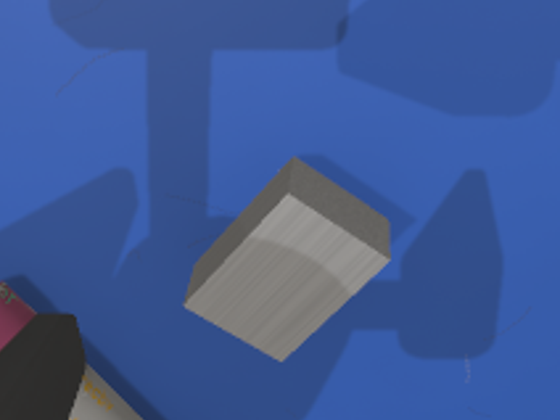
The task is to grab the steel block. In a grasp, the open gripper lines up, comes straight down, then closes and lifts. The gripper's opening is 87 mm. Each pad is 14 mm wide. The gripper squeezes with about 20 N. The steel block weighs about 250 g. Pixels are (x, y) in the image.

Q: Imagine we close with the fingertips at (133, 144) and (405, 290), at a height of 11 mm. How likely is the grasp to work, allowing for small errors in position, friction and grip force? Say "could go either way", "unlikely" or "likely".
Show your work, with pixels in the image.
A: Way in: clear.
The fingers overlap it by 7 mm from their tips.
Width at the pads: 35 mm
Once gripped, the pads press on it about 5° from head-on.
Weight: about 250 g
Center of mass: (287, 262), 12 mm horizontally from the middle of where it's gripped
The pads can hold that.
Answer: likely
